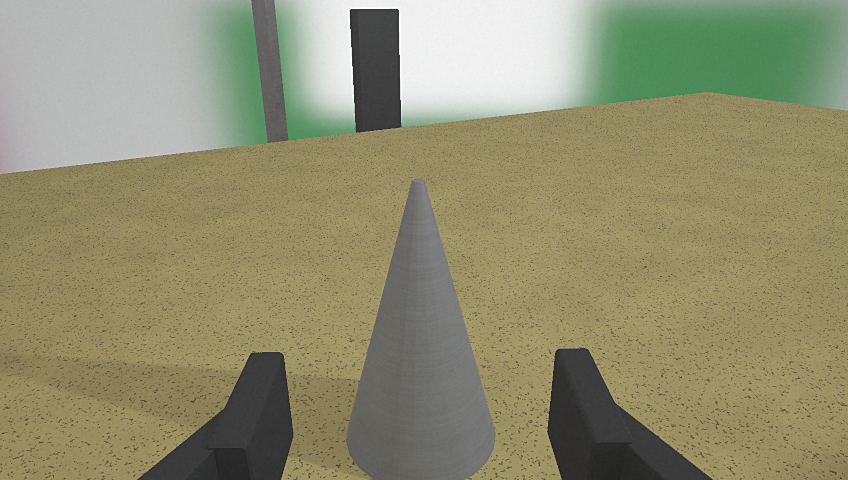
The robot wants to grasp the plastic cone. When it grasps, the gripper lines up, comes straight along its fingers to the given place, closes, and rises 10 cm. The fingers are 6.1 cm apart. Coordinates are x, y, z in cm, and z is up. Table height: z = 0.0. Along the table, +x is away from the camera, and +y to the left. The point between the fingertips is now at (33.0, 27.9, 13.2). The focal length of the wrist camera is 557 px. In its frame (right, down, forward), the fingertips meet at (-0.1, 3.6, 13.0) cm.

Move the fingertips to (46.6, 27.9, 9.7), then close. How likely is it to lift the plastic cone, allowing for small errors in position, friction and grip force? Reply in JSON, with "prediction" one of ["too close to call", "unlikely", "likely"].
{"prediction": "likely"}
